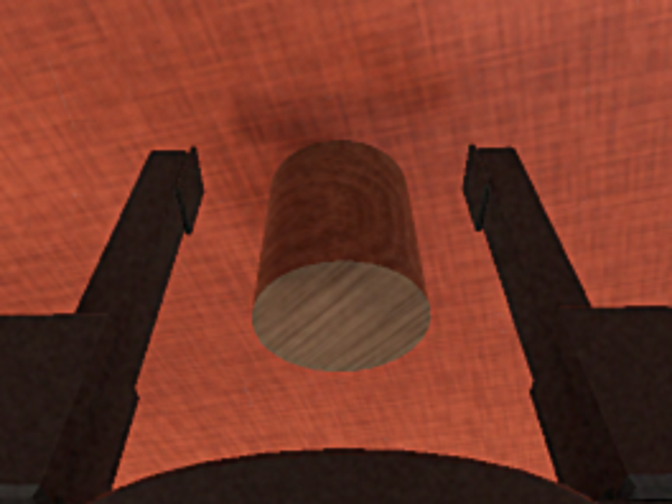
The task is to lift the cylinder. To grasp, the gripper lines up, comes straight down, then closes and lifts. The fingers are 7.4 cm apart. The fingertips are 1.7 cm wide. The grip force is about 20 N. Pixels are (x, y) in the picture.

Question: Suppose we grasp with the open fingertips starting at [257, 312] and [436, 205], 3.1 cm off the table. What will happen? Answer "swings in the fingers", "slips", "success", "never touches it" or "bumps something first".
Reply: success
